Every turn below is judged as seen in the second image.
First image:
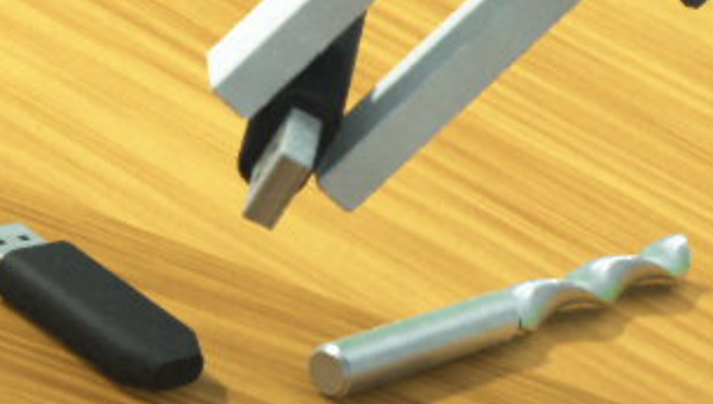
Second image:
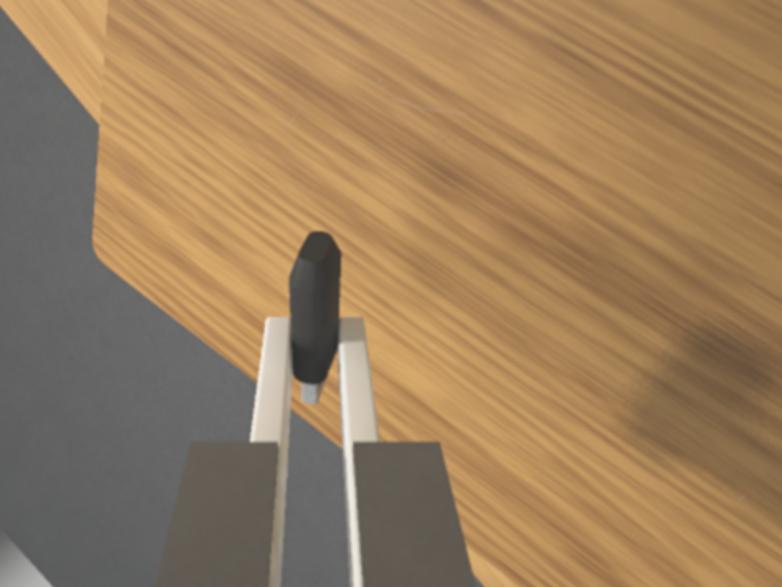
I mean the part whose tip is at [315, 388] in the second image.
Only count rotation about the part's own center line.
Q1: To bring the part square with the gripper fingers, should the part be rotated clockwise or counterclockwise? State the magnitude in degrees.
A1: 18° counterclockwise
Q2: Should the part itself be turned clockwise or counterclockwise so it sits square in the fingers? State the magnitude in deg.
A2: 18° counterclockwise
